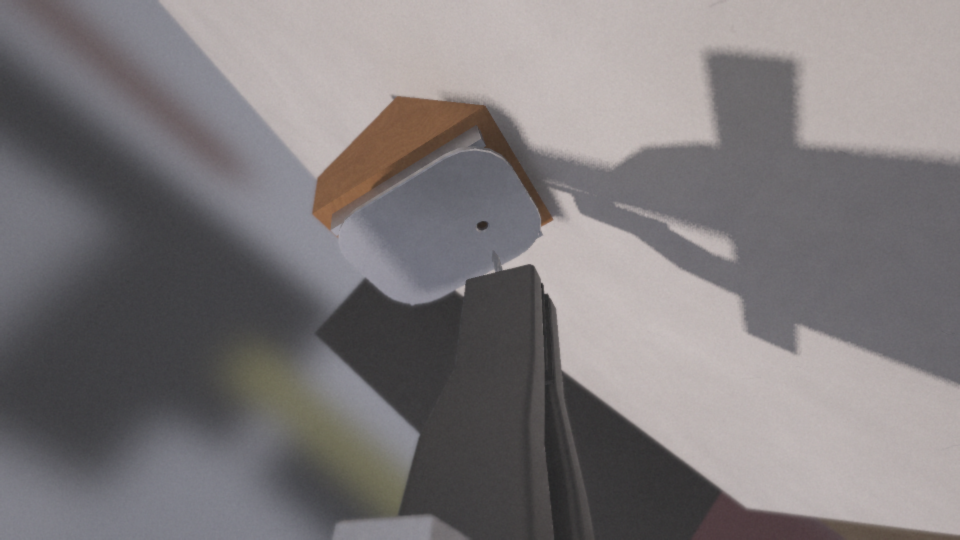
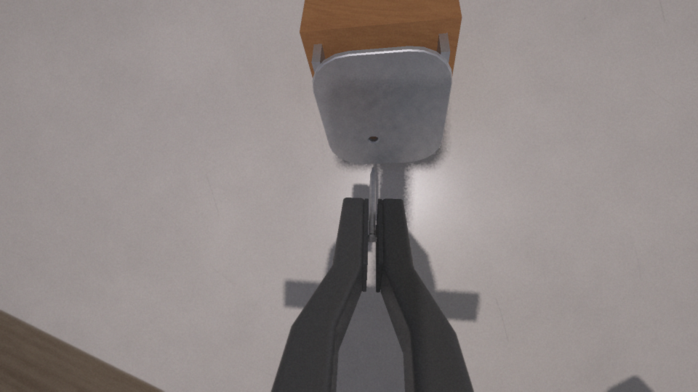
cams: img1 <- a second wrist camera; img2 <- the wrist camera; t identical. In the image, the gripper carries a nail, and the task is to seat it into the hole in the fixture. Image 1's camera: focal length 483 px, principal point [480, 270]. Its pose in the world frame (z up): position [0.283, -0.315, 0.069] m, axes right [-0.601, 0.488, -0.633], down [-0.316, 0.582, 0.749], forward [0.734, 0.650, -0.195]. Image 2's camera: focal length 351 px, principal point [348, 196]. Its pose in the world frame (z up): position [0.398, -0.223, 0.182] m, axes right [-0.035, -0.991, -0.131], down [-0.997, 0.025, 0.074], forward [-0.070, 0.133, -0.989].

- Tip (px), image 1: [493, 250]
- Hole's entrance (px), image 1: [482, 226]
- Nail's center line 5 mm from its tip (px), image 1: [496, 260]
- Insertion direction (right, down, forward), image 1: [-0.16, -0.67, 0.72]
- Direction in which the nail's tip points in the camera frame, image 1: [-0.16, -0.67, 0.72]
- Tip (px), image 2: [373, 167]
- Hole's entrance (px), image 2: [373, 139]
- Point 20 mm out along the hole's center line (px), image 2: [373, 178]
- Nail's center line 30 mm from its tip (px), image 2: [372, 231]
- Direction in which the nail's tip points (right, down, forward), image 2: [0.04, -0.88, 0.48]
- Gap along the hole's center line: 13.7 mm
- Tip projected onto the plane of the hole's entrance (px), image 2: [373, 141]
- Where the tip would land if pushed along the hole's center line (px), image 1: [486, 225]

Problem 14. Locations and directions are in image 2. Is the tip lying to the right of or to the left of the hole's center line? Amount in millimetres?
0.0 mm

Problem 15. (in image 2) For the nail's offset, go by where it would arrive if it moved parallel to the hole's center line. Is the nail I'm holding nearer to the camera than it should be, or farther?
It's farther than it should be.

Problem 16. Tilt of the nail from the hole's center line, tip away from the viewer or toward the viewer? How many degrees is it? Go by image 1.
0°
